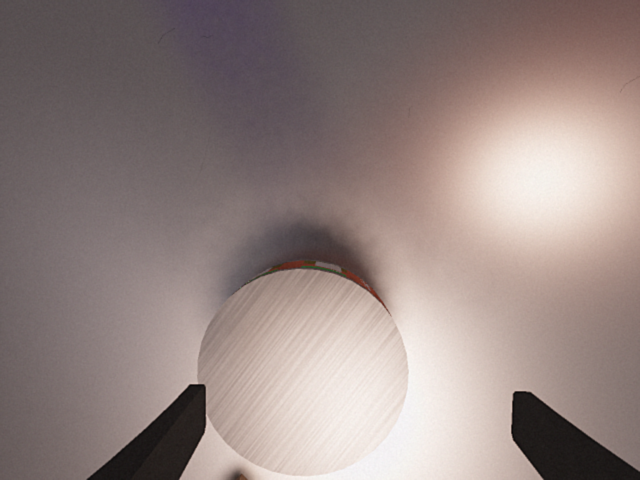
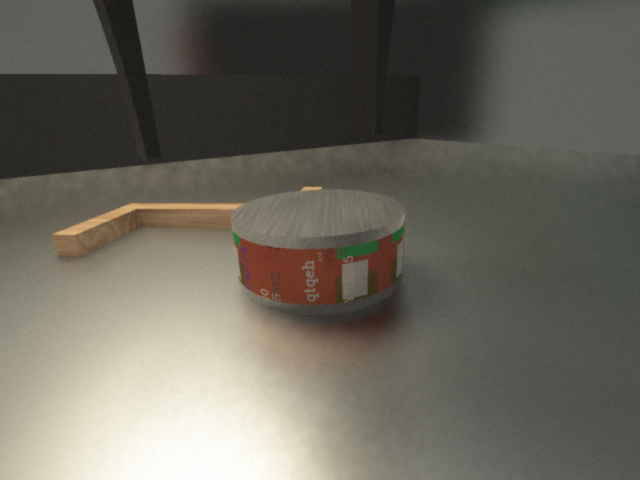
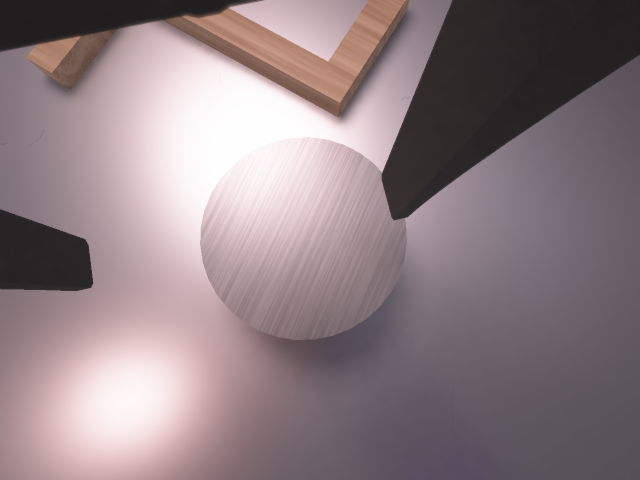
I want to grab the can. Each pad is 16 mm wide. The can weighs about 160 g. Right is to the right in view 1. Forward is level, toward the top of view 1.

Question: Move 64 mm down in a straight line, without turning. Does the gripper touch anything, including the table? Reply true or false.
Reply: true
